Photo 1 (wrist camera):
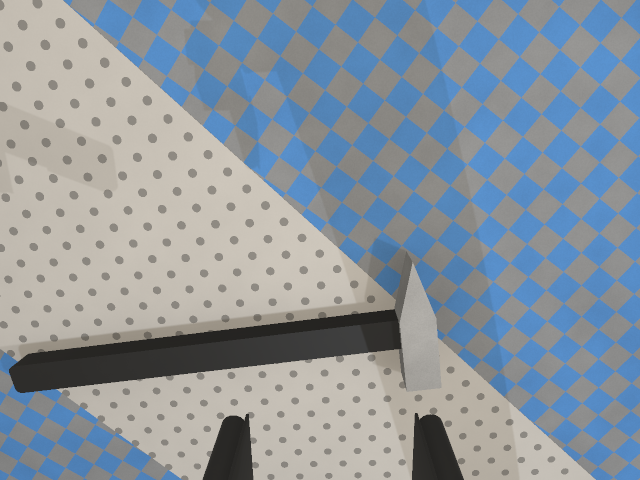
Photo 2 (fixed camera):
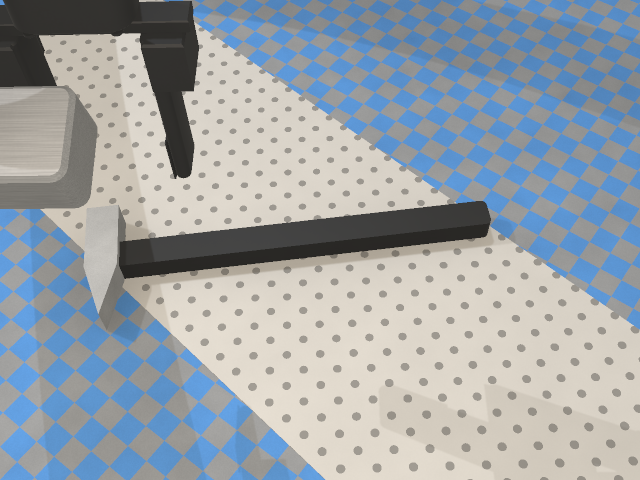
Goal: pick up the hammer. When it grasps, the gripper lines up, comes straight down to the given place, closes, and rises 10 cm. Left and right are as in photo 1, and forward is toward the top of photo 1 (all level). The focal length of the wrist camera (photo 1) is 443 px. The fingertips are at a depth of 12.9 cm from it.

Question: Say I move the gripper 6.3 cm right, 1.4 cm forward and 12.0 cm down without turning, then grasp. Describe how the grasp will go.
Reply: The fingers miss it, and close on air.

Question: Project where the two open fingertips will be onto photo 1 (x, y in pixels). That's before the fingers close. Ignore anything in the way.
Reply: (403, 269) and (490, 268)

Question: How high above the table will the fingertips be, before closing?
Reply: 3.1 cm

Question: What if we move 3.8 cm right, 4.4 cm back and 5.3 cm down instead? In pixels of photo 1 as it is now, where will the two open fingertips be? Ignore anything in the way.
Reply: (363, 445) and (473, 445)

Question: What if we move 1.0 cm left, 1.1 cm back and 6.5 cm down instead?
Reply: (255, 361) and (362, 360)

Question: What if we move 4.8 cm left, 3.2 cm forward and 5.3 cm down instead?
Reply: (147, 279) and (267, 278)

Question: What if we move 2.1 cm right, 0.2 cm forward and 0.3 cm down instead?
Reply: (324, 434) and (484, 434)

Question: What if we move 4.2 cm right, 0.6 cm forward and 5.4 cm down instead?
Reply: (376, 339) and (493, 338)
